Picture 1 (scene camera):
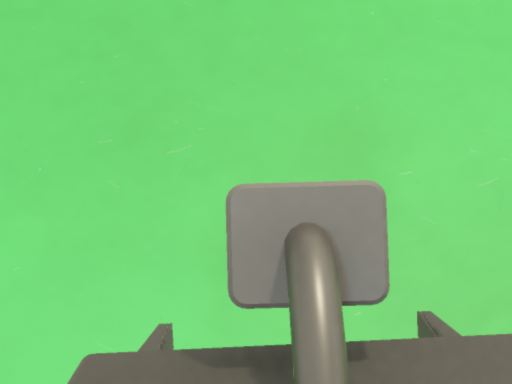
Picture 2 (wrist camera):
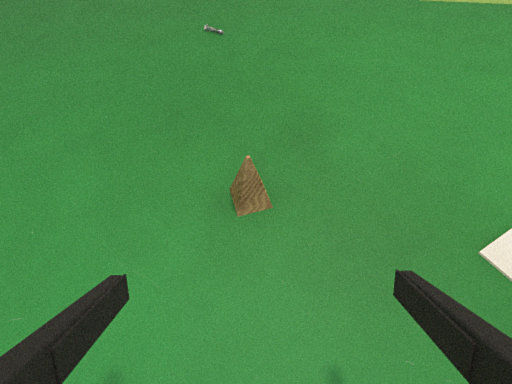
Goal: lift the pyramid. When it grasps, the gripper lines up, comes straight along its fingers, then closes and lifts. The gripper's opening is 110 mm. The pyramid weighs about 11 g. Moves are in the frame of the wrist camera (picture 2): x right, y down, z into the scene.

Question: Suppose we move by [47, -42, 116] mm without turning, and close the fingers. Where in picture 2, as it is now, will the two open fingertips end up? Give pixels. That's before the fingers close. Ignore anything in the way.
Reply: [249, 188] and [377, 186]

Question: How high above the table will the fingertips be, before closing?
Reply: 10 mm

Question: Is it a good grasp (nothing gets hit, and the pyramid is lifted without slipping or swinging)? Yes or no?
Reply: No

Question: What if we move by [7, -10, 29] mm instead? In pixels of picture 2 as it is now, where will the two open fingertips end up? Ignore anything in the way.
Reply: [169, 246] and [378, 243]

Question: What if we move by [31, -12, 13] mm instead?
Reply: [207, 250] and [446, 246]

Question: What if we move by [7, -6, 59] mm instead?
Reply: [183, 244] and [355, 241]
